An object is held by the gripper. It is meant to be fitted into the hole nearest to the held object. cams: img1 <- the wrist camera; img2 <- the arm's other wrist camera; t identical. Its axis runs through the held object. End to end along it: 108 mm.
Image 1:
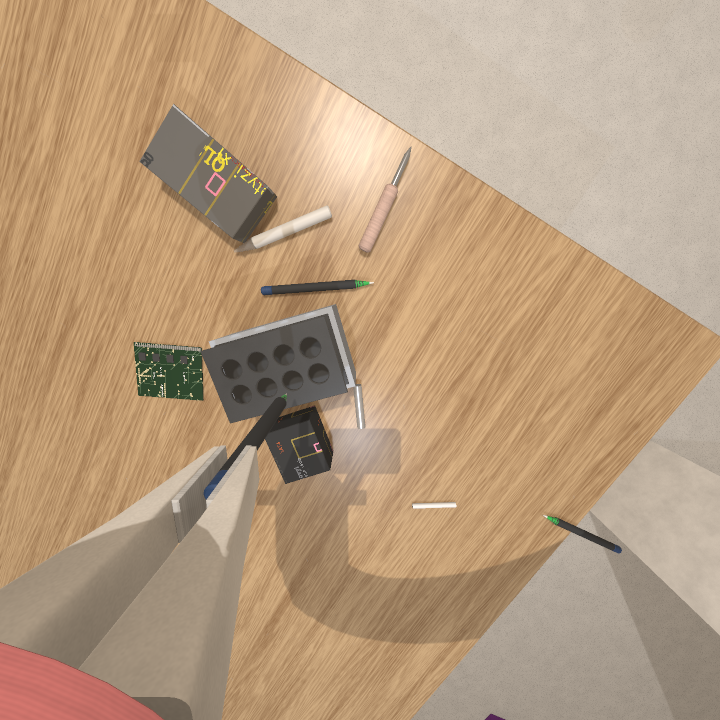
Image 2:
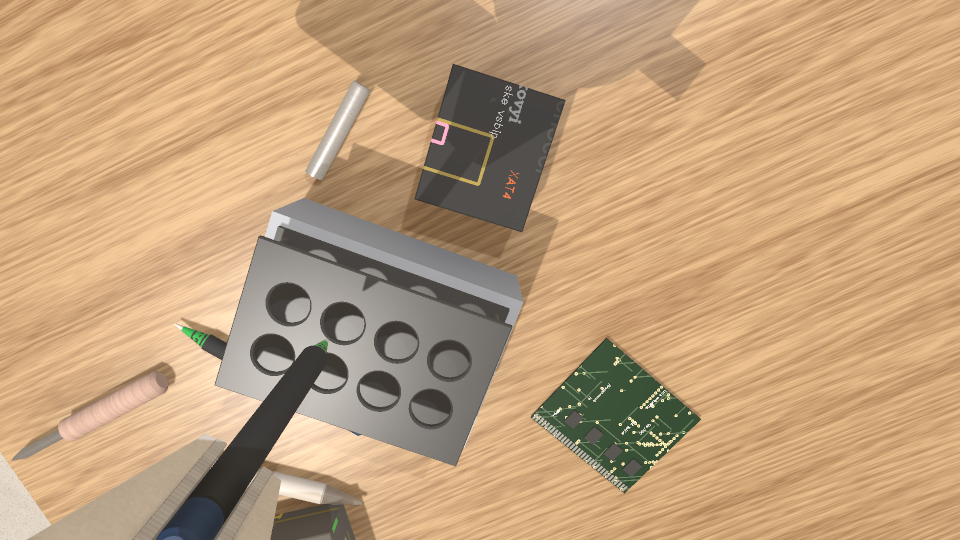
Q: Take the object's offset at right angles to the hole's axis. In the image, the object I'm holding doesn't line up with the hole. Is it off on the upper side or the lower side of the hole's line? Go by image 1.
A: lower
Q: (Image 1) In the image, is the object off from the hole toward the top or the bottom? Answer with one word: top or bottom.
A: bottom
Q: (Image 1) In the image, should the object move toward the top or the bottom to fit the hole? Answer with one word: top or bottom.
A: top
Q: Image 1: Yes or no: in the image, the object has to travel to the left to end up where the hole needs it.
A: Yes
